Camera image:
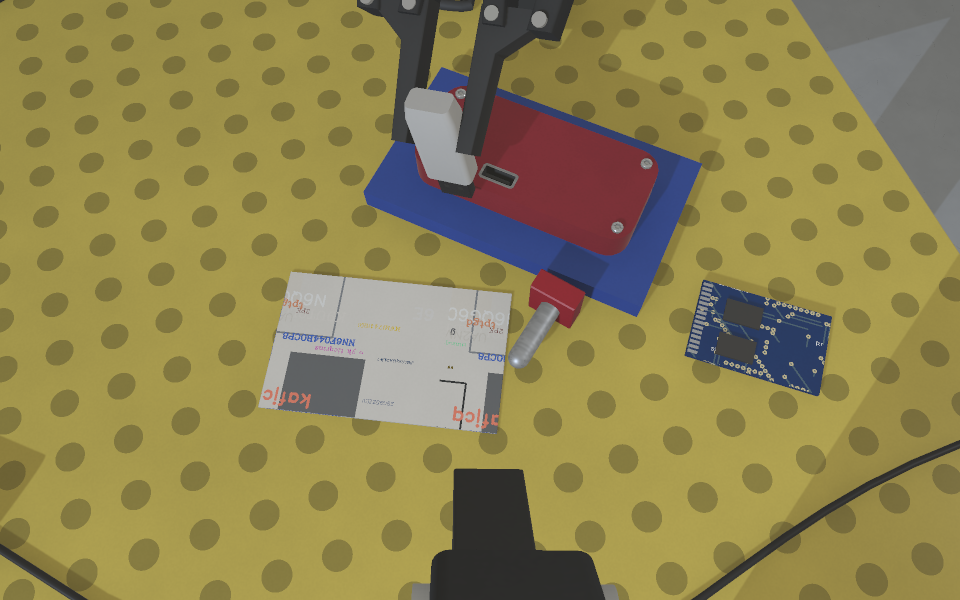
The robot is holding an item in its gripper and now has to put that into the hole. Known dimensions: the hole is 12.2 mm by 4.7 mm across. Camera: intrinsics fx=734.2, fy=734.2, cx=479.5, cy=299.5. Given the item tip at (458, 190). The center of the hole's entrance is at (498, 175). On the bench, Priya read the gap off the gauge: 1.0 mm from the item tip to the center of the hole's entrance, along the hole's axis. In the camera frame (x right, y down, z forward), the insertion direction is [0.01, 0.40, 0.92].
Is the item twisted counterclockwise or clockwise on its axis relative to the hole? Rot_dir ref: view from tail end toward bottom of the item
counterclockwise
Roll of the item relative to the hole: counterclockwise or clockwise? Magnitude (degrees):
counterclockwise, 7 deg
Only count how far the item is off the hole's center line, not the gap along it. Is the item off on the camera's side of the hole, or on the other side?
the camera's side
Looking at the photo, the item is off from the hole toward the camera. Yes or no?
Yes
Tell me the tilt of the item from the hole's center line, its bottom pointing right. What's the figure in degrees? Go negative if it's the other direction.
8
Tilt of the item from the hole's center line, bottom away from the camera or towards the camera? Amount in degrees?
towards, 2 deg
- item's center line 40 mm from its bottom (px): (435, 121)
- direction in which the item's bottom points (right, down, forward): [0.16, 0.42, 0.89]
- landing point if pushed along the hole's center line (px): (458, 192)
